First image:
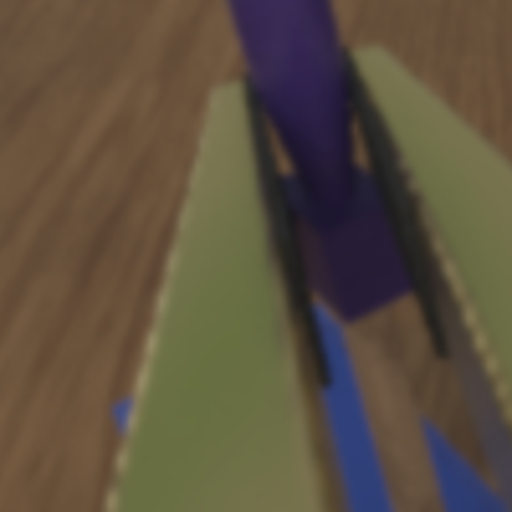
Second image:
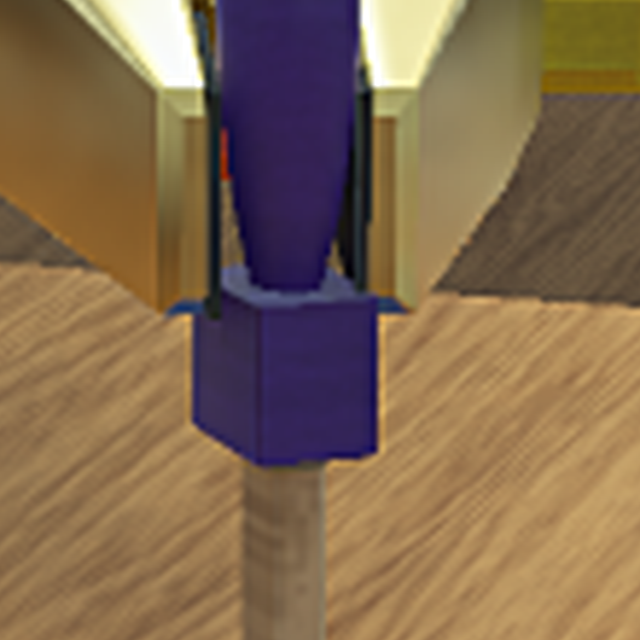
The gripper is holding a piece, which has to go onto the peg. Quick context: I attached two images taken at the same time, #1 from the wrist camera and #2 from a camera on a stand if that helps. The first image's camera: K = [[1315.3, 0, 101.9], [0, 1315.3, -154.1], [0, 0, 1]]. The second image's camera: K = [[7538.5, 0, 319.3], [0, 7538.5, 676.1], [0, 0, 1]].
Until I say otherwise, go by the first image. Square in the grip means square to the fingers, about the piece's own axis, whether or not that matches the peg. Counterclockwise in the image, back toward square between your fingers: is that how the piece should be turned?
No
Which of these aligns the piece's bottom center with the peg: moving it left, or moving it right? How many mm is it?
0 mm
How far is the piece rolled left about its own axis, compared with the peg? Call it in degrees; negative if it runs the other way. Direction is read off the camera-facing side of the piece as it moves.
0.0
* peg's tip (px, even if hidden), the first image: (358, 288)
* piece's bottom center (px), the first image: (355, 279)
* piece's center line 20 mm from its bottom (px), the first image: (309, 113)
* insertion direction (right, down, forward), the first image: [0.28, 0.92, 0.28]
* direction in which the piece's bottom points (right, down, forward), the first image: [0.28, 0.92, 0.28]
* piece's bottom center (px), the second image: (284, 442)
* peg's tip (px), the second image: (284, 458)
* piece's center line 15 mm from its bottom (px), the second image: (286, 223)
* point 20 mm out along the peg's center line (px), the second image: (285, 166)
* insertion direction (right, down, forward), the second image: [-0.01, 0.96, 0.27]
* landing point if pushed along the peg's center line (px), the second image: (284, 459)
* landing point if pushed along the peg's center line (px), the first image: (357, 288)
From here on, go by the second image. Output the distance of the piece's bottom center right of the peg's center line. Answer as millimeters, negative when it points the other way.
0
